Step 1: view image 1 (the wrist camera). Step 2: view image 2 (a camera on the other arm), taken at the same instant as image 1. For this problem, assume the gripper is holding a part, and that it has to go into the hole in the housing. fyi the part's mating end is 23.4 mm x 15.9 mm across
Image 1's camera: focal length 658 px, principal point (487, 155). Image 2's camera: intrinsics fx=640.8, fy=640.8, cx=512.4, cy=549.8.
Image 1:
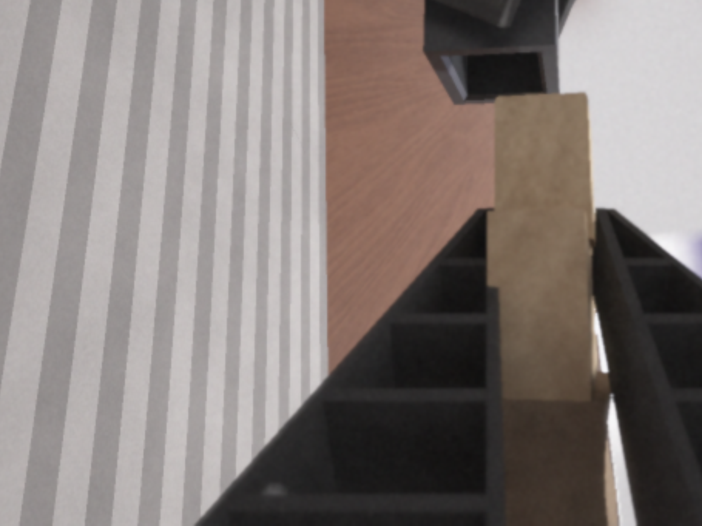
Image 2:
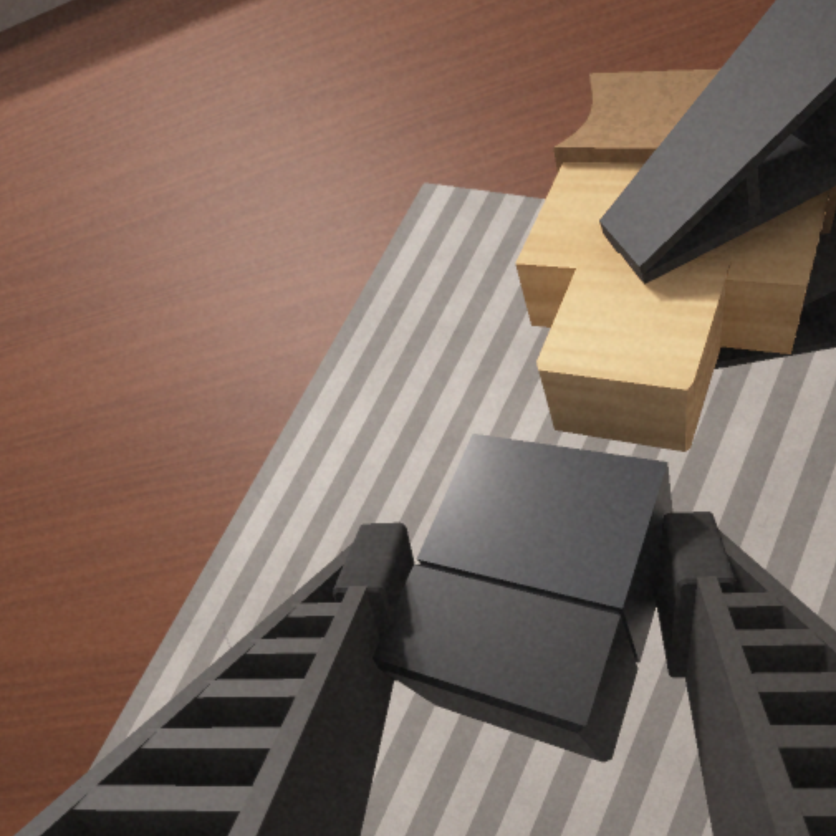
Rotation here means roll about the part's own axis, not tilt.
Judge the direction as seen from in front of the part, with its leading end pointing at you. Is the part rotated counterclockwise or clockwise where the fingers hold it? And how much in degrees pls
10° clockwise
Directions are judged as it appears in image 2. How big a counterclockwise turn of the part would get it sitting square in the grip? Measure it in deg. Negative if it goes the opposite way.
10
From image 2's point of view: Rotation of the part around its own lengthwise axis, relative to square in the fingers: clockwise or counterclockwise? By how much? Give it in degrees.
10° clockwise
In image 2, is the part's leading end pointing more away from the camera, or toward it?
Toward
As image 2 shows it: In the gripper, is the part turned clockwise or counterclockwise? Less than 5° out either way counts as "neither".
Clockwise
